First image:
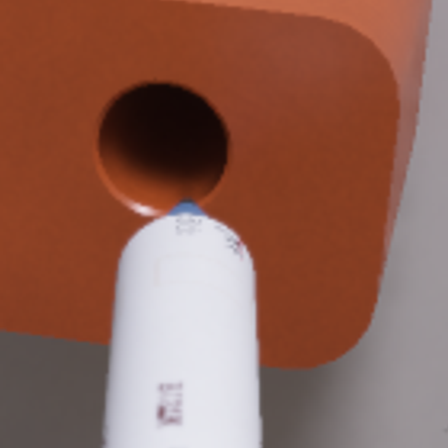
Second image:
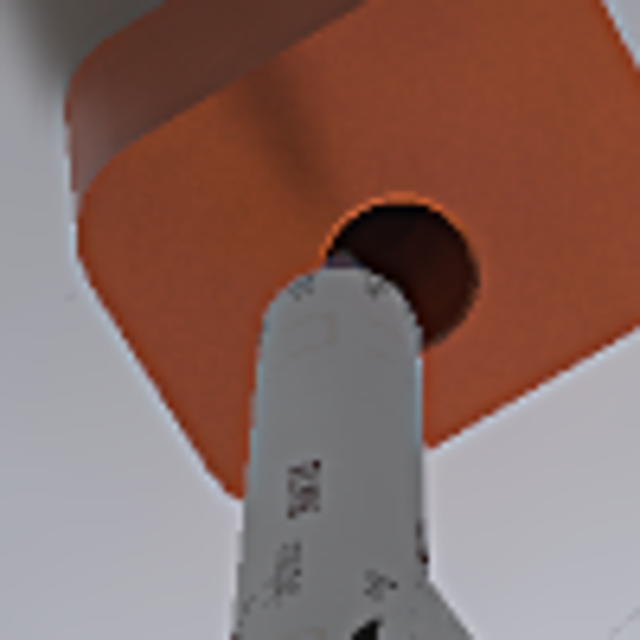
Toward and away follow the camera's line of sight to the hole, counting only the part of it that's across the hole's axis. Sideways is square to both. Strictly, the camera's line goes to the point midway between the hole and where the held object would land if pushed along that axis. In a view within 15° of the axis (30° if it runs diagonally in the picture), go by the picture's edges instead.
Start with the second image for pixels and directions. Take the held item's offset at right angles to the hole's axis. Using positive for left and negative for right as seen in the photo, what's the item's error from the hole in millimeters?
+3.8 mm
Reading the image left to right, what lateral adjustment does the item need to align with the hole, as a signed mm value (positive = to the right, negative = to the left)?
+3.8 mm
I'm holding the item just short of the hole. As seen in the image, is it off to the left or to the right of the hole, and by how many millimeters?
To the left, 3.8 mm
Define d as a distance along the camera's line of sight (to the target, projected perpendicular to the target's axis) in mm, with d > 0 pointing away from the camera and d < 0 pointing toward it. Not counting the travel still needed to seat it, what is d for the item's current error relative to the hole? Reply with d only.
-4.4
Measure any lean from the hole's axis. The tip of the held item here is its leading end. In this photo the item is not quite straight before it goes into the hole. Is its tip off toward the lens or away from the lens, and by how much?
Toward the lens, 2°
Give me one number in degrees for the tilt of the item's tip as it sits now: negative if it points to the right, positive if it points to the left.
-8°
